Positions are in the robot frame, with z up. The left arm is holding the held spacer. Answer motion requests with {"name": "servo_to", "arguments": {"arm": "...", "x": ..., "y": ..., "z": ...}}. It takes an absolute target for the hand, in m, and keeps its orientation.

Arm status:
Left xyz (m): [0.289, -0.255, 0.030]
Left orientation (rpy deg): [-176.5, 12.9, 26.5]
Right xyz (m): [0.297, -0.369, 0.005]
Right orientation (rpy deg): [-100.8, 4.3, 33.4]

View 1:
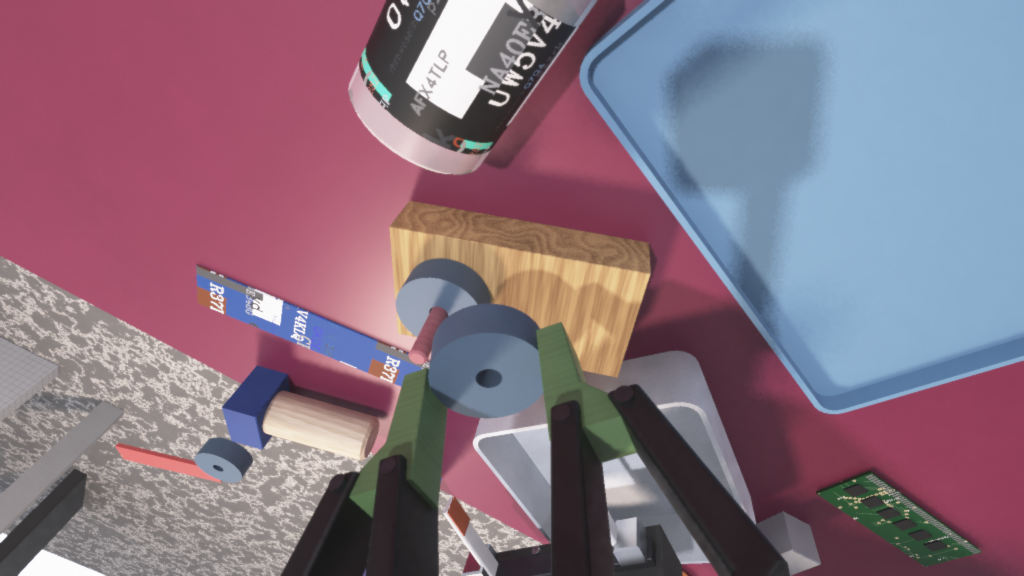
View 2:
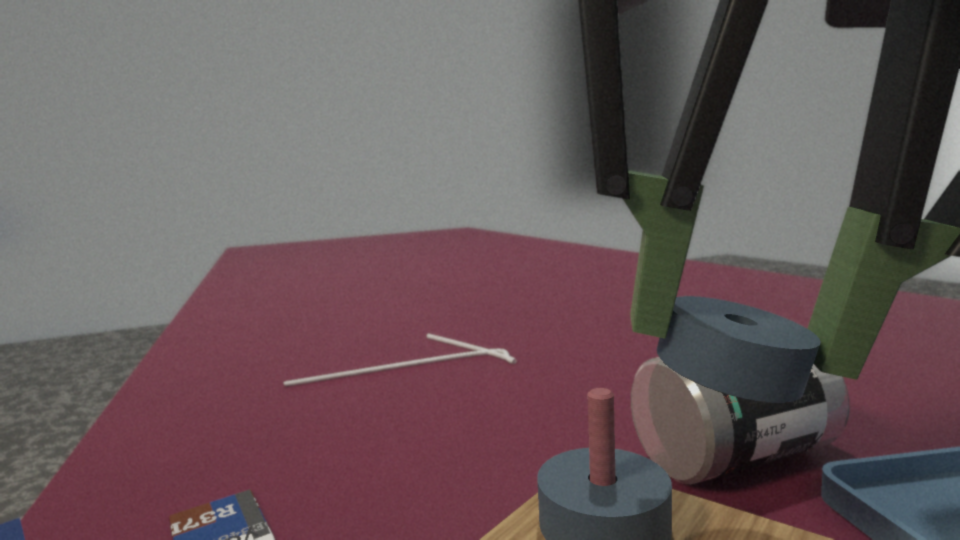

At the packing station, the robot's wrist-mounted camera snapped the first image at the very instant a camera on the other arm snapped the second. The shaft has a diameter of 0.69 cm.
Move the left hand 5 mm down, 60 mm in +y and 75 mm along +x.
{"name": "servo_to", "arguments": {"arm": "left", "x": 0.364, "y": -0.195, "z": 0.025}}
